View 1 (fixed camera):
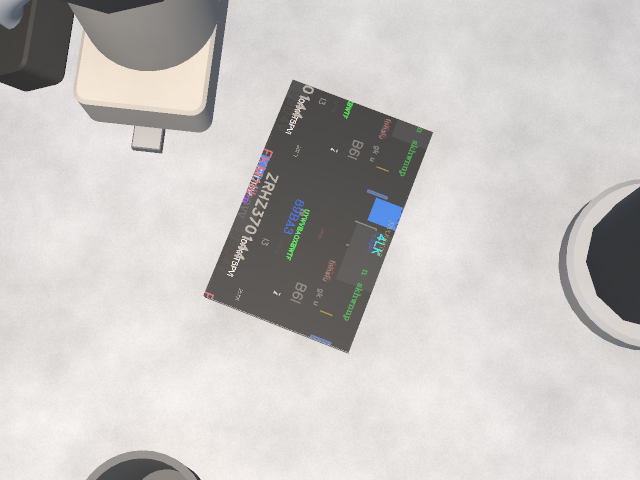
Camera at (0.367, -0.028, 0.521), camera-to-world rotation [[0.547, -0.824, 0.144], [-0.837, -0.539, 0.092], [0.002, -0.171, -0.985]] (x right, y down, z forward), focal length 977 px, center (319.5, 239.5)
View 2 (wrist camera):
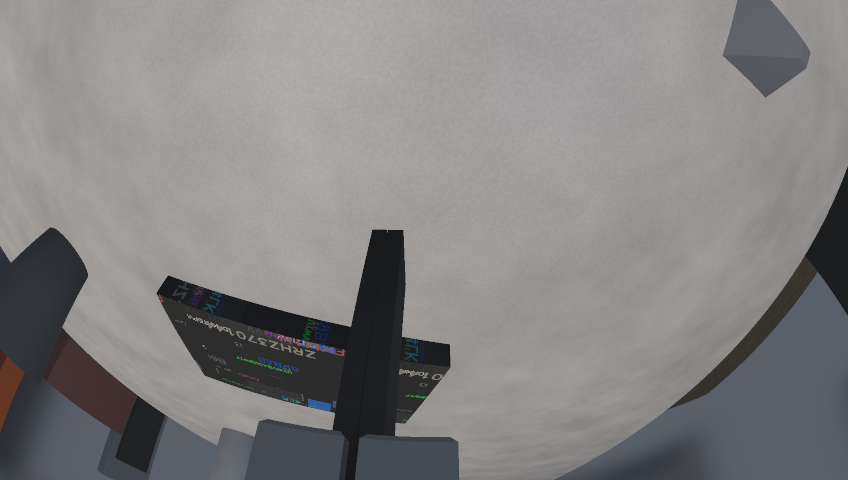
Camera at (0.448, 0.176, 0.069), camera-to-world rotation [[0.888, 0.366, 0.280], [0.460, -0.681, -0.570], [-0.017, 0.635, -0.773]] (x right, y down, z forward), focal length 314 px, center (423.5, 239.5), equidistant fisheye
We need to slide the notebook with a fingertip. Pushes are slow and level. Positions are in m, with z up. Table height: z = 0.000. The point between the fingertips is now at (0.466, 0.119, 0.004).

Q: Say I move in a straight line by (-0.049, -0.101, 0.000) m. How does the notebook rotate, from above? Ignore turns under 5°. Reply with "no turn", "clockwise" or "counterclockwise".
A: counterclockwise

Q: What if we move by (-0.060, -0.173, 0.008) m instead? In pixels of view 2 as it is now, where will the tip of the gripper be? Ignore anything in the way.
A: (216, 393)
